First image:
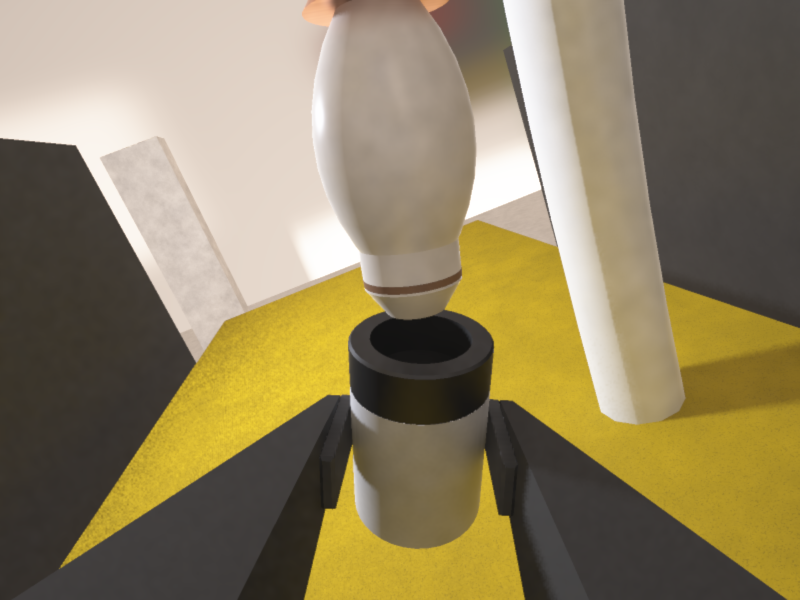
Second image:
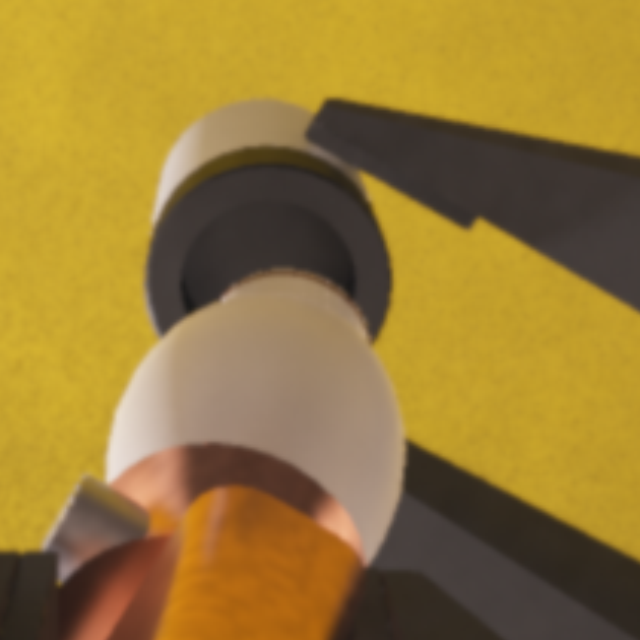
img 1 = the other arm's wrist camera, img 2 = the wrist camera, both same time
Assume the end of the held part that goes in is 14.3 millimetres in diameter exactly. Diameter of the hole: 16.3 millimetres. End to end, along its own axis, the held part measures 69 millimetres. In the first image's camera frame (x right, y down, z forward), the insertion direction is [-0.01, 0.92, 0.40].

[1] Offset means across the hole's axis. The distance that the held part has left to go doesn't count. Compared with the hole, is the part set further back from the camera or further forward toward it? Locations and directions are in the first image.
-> Further forward

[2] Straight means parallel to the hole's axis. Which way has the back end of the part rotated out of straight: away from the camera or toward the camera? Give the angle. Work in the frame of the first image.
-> Away from the camera, 6°

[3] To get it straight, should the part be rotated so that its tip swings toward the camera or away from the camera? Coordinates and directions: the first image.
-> Away from the camera

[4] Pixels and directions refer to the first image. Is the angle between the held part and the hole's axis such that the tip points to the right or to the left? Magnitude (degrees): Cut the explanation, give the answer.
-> 8° right

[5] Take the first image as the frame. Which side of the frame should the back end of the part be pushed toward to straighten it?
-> Right
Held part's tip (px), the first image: [416, 308]
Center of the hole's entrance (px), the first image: [420, 336]
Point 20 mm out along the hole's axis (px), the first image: [423, 212]
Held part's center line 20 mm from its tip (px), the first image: [398, 170]
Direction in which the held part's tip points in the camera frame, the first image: [0.13, 0.94, 0.30]
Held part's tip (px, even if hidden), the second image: [293, 327]
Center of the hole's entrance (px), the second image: [268, 285]
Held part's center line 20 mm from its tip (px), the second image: [263, 430]
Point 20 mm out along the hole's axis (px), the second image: [274, 360]
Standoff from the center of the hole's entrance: 6.3 mm
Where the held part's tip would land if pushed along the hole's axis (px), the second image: [290, 305]
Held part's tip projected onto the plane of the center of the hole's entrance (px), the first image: [416, 345]
